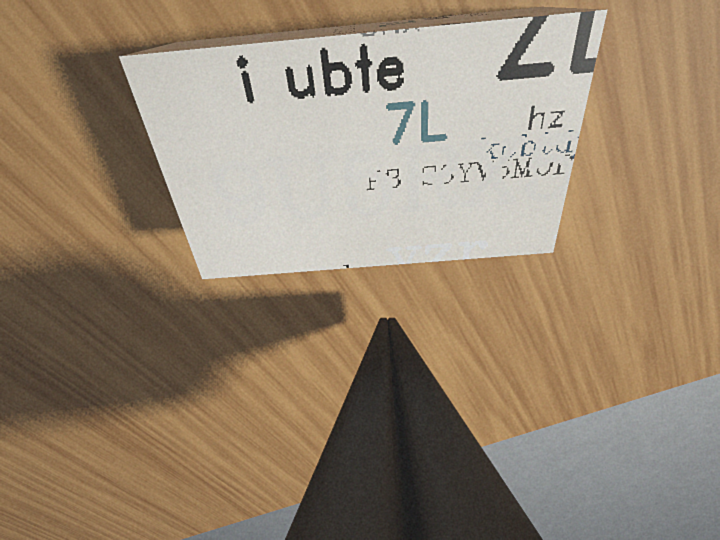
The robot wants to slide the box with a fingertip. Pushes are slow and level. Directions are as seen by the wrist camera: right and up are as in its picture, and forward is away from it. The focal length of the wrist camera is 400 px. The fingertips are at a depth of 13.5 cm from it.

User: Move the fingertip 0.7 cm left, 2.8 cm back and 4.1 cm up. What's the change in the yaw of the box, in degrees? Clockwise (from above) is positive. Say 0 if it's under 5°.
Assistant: 0

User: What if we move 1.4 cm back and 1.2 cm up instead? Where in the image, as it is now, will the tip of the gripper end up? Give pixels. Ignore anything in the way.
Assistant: [389, 299]
